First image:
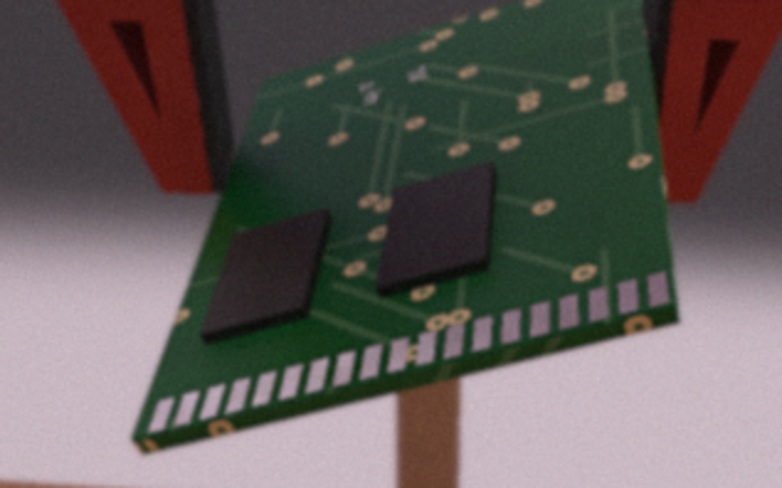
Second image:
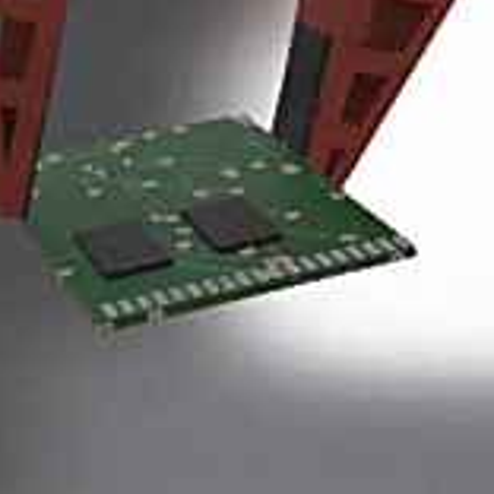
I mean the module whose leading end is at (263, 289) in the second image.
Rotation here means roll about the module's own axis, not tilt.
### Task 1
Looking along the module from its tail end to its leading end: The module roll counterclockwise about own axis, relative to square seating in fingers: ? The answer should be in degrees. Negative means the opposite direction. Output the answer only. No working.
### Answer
-20
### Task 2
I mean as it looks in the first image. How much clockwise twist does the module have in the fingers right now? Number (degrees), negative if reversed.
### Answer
-20
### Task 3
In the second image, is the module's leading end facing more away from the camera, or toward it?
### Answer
toward
